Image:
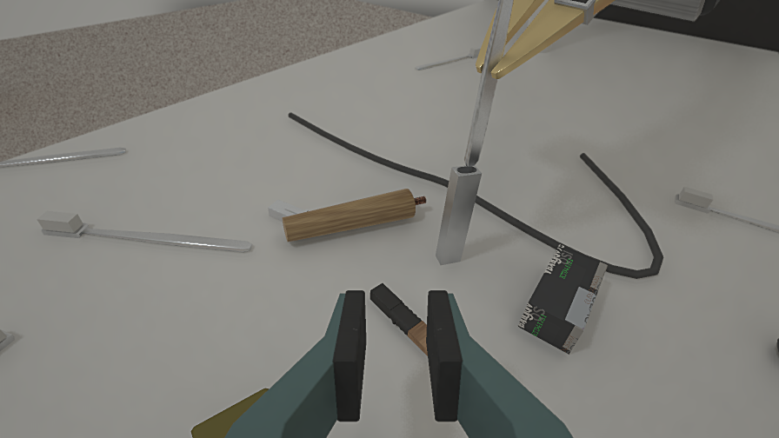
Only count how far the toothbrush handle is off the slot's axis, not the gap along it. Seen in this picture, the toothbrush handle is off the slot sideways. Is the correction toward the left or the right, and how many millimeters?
Toward the left, 1.5 mm
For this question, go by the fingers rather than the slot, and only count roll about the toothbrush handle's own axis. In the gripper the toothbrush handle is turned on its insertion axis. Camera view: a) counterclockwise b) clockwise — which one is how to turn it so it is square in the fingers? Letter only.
a
